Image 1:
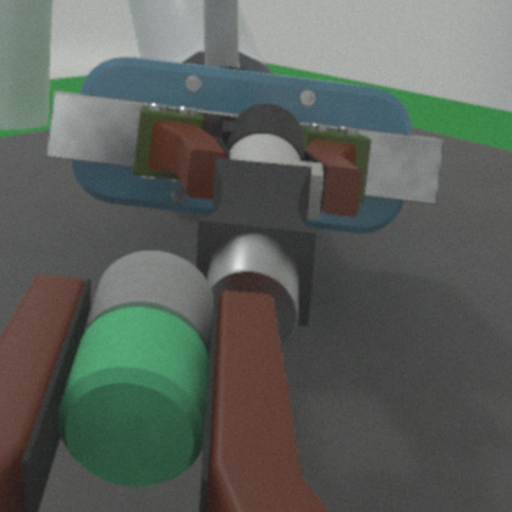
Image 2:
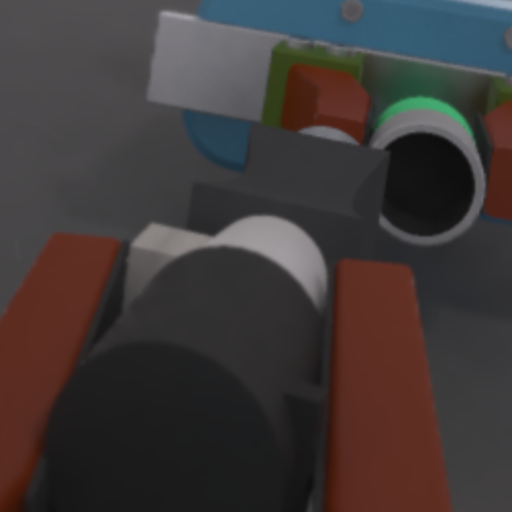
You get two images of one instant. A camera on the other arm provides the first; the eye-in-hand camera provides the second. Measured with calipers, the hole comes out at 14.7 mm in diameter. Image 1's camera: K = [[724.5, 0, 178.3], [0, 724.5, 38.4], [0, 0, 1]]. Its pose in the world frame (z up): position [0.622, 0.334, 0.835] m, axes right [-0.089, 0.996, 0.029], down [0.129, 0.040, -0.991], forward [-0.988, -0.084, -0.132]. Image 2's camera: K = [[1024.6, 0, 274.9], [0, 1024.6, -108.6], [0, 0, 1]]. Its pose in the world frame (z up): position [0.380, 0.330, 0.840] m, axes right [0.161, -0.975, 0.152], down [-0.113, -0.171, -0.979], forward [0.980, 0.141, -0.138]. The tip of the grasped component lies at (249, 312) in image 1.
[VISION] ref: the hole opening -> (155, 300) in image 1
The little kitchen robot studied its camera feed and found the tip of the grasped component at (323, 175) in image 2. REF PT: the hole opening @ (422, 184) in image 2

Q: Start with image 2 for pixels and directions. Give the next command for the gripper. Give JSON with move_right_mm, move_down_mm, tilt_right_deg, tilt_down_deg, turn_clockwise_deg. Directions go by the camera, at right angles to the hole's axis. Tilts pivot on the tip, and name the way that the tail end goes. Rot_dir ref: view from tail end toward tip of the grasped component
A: {"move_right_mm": 14.1, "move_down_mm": 0.9, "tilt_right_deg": 4, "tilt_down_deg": -4, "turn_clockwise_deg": 0}
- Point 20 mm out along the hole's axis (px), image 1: (169, 227)
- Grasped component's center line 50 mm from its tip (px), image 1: (262, 177)
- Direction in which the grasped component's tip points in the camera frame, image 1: [-0.15, 0.22, -0.96]
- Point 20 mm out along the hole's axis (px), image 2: (424, 221)
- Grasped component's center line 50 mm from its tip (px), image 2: (239, 324)
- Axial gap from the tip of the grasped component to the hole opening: 0.8 mm
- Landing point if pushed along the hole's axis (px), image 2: (323, 174)
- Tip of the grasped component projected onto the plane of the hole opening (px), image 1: (249, 316)
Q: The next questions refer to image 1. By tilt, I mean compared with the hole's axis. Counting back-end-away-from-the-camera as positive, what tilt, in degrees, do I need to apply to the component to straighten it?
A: -4 degrees
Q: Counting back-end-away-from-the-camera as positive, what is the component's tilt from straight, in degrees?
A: 4 degrees
